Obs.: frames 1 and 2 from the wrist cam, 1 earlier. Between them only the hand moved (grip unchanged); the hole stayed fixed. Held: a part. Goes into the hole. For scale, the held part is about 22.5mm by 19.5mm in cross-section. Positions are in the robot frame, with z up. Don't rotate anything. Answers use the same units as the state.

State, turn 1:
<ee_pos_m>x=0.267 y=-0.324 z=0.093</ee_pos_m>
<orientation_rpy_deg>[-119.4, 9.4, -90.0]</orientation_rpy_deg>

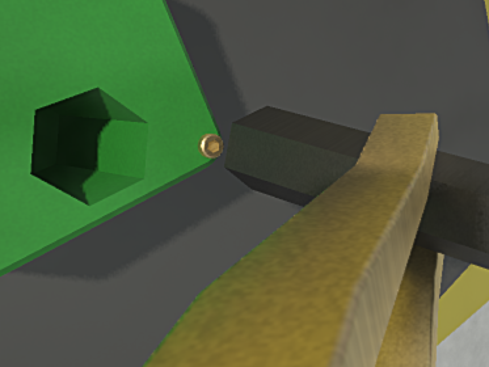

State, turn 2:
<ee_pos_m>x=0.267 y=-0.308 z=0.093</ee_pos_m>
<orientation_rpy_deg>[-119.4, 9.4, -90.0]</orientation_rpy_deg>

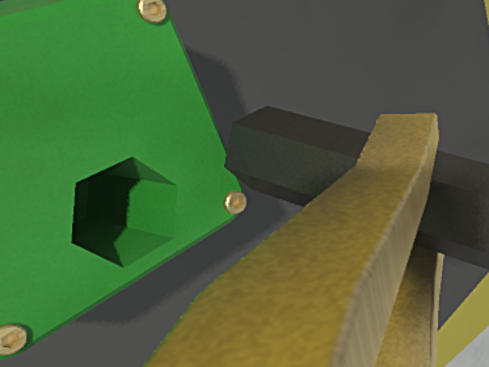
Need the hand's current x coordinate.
0.267 m
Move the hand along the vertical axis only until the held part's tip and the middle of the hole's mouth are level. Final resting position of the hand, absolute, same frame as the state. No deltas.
x=0.267 y=-0.308 z=0.088
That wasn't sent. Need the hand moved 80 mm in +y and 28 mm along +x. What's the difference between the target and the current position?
x=0.028 y=0.080 z=0.000
